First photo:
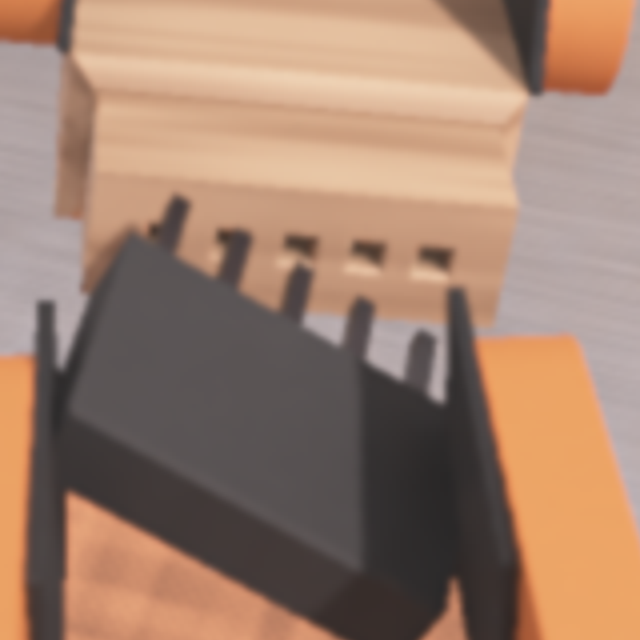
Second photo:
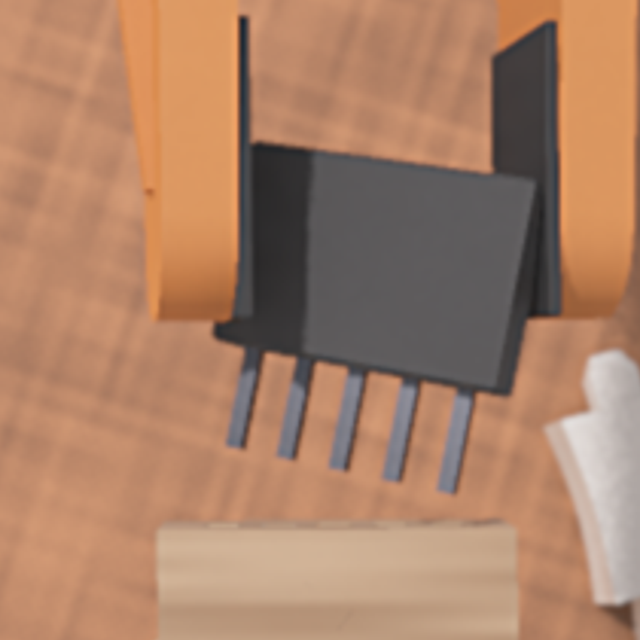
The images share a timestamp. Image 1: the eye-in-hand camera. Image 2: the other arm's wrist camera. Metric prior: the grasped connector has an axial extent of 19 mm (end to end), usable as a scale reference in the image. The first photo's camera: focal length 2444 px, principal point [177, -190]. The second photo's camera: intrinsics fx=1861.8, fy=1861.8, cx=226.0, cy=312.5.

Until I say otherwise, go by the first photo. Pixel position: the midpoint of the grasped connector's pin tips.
[301, 272]

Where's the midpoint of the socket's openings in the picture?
[298, 251]

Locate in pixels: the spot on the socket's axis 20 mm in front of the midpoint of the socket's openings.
[327, 524]

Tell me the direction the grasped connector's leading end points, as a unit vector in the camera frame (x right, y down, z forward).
[0.19, -0.43, 0.88]

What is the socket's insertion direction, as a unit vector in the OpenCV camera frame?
[-0.02, -0.43, 0.90]

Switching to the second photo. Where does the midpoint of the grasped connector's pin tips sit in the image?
[338, 470]

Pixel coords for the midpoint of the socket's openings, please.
[334, 524]

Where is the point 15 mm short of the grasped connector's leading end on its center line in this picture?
[386, 232]

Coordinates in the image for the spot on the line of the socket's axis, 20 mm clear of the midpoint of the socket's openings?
[331, 203]

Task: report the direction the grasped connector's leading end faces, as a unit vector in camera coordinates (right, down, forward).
[-0.20, 0.98, -0.06]

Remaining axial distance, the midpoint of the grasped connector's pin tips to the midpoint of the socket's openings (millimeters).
3.4 mm

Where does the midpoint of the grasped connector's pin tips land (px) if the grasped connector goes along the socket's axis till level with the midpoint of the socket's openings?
[338, 526]

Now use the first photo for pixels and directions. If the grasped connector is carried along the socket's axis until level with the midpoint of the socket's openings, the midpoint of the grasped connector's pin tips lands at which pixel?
[297, 231]

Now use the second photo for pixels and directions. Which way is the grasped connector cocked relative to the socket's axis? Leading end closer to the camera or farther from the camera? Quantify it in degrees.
Closer, 2°

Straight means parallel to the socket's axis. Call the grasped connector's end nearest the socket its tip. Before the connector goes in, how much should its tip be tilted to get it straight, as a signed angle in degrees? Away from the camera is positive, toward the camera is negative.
+2°

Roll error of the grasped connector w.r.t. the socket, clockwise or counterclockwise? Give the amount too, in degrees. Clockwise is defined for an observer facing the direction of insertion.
Clockwise, 21°

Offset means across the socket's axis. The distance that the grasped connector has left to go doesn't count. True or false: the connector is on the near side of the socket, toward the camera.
True

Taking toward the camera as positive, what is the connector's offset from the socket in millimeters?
1.2 mm

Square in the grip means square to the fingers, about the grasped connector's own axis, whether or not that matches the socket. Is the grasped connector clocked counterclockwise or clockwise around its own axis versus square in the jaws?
Clockwise

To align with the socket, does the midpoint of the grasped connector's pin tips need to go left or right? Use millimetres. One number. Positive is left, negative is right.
0.3
